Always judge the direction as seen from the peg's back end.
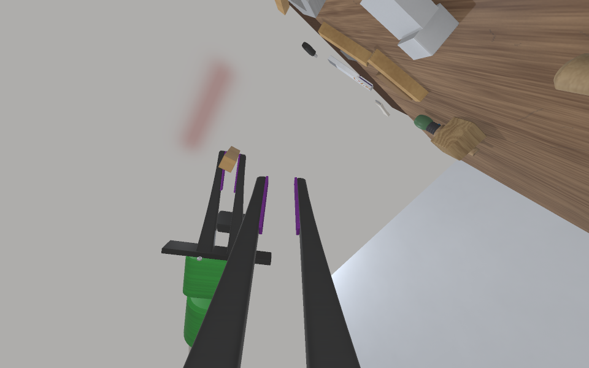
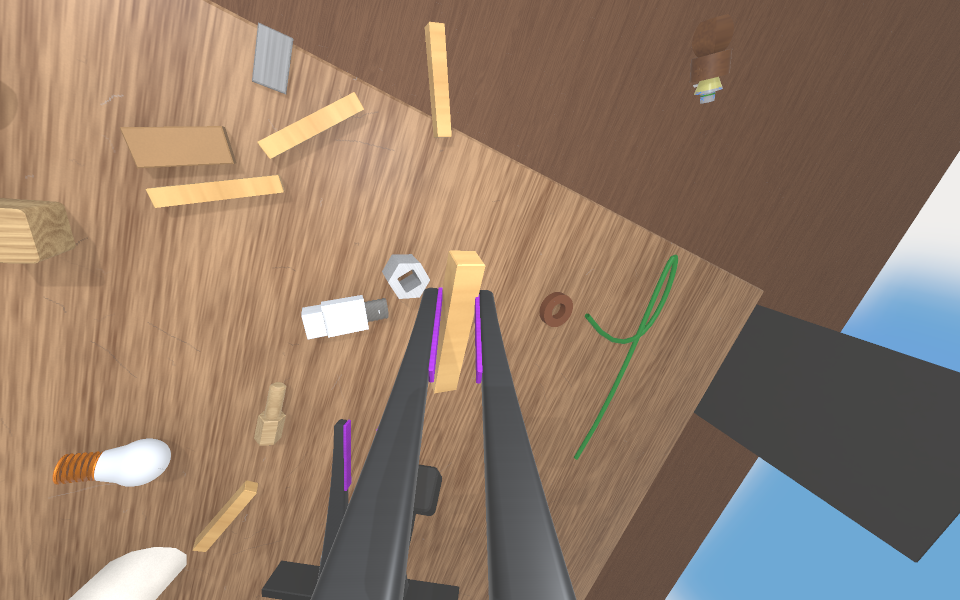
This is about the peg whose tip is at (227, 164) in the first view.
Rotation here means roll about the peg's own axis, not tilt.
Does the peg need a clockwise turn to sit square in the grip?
yes
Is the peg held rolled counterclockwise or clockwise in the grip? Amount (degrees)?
counterclockwise, 19°
